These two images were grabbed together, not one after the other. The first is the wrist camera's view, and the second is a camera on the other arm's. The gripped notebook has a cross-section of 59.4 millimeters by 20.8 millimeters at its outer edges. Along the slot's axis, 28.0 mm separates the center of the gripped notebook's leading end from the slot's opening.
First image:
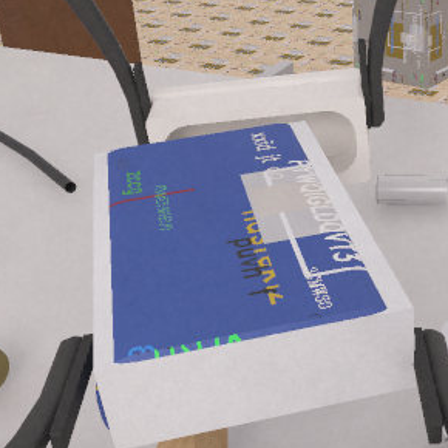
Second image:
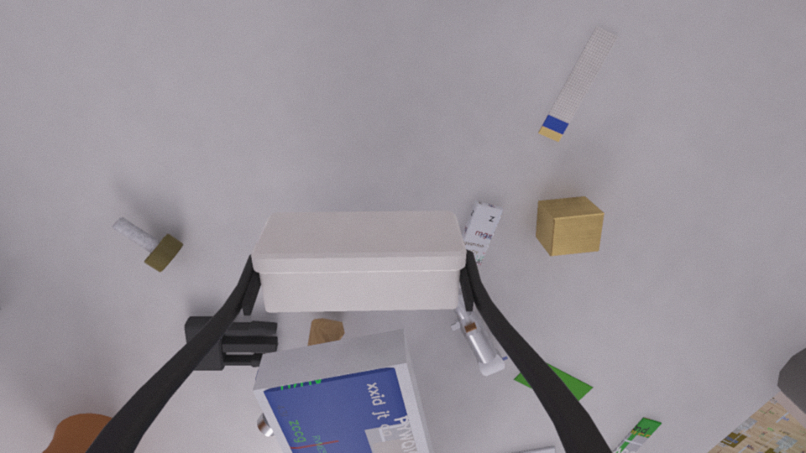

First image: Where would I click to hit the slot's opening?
(260, 151)
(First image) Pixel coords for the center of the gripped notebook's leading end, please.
(205, 168)
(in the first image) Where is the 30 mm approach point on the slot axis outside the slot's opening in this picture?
(257, 193)
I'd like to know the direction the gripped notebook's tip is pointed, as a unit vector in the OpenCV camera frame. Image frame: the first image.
[-0.24, -0.50, 0.83]
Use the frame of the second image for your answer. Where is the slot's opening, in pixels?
(363, 286)
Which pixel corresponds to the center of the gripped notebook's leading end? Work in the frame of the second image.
(329, 358)
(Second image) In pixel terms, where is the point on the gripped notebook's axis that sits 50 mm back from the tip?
(359, 440)
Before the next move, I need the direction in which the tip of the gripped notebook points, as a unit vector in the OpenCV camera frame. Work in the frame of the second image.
[-0.18, -0.86, -0.48]
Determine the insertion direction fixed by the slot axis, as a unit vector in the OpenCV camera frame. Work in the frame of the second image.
[0.01, -0.88, -0.48]
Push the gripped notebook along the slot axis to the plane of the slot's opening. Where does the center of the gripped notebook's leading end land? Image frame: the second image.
(324, 300)
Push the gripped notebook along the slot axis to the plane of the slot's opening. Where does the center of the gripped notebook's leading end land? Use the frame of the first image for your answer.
(212, 130)
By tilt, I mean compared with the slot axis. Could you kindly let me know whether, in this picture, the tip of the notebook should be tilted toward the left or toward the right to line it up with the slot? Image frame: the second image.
The tip should be tilted toward the right.
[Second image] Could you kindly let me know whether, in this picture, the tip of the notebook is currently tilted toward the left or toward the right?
The tip is tilted toward the left.
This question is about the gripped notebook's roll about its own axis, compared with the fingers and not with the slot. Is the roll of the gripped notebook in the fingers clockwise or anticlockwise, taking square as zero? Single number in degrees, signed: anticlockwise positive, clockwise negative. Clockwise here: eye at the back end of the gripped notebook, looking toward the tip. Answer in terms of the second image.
5
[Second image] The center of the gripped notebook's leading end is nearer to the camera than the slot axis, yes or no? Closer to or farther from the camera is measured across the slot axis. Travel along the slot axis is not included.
Yes
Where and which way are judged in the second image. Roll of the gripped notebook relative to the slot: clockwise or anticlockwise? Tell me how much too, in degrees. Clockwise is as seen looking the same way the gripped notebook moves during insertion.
Clockwise, 1°
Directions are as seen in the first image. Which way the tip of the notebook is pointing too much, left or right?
It points too much to the left.
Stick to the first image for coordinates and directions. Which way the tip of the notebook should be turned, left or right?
It should be turned to the right.
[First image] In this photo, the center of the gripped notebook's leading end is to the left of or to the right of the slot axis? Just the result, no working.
Left
